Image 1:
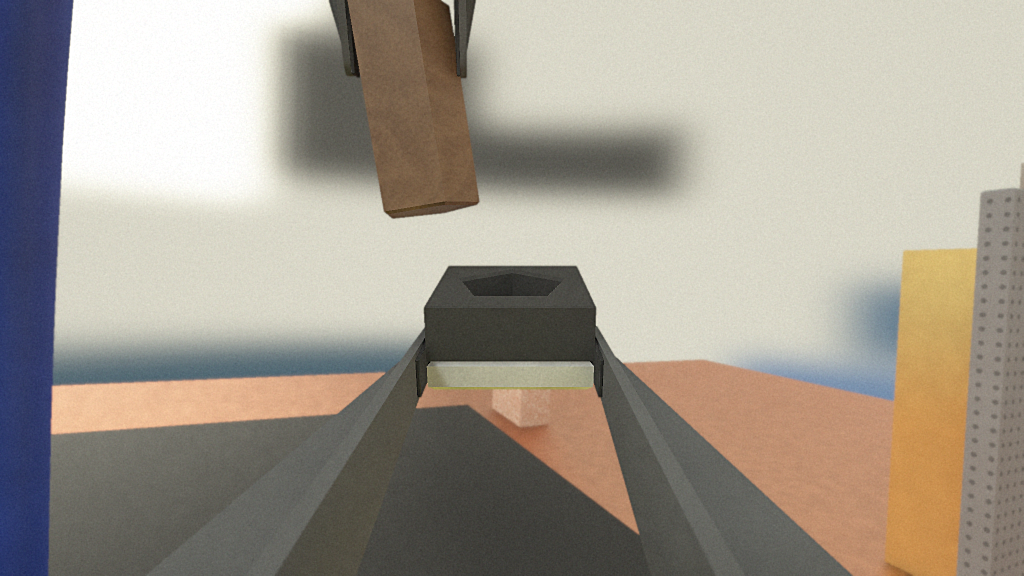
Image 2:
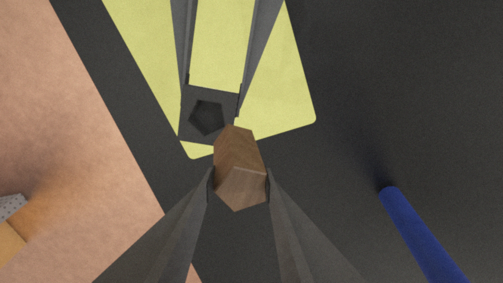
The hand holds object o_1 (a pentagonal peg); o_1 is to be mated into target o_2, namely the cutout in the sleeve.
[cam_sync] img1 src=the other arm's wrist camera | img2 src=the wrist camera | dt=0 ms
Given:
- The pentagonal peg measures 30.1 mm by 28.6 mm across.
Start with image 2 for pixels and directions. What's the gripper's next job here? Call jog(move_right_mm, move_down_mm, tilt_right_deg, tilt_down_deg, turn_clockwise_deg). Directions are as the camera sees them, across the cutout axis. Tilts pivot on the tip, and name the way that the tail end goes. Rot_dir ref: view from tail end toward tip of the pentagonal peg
jog(-23.0, -15.5, -6, -12, -8)
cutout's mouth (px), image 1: (511, 282)
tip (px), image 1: (429, 211)
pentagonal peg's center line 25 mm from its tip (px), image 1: (416, 129)
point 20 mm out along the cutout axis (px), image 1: (511, 215)
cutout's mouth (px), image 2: (207, 117)
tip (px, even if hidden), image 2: (234, 141)
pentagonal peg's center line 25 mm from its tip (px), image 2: (237, 157)
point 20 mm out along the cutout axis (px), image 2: (202, 121)
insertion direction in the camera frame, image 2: [-0.04, -0.24, 0.97]
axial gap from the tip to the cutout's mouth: 19.7 mm
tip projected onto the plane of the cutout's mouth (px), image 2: (235, 136)
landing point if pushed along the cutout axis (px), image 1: (432, 273)
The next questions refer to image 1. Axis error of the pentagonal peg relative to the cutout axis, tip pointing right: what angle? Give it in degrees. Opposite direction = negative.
7
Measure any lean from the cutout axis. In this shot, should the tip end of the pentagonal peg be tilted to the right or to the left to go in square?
It should be tilted to the left.
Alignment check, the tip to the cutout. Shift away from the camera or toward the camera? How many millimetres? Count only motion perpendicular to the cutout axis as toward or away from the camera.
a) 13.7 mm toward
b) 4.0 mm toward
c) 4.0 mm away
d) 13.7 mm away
a
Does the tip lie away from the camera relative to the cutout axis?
yes
